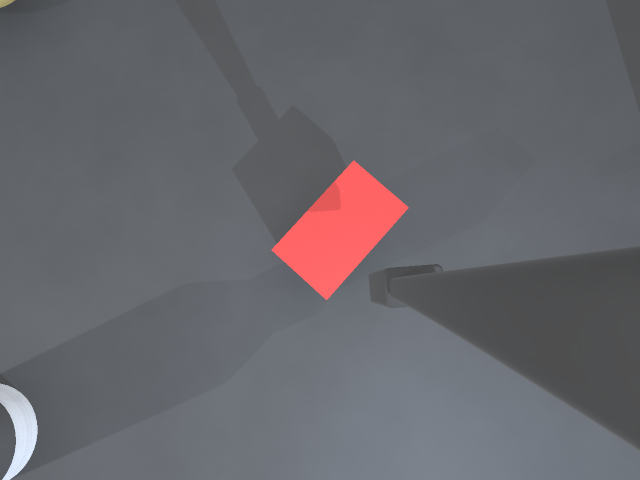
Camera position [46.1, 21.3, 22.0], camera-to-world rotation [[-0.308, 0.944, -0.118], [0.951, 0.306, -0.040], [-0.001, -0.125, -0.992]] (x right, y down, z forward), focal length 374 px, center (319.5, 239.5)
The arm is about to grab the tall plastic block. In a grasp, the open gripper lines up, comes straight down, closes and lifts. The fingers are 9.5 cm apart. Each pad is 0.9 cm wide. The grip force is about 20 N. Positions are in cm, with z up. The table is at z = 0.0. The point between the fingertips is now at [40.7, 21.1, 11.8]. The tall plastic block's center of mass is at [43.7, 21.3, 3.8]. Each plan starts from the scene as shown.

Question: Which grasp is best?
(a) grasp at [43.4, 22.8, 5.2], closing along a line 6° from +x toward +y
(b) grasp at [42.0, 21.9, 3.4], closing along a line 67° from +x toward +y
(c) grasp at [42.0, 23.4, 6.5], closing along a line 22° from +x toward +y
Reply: (b)

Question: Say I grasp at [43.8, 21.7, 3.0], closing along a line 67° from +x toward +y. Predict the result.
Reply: It's held firmly, and lifts cleanly.

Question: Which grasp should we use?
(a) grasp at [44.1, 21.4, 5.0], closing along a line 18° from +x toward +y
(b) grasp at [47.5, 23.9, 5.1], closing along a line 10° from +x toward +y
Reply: (a)

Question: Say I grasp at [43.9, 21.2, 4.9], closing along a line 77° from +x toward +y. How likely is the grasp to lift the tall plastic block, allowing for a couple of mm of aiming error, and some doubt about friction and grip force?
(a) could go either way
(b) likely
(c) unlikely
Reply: b
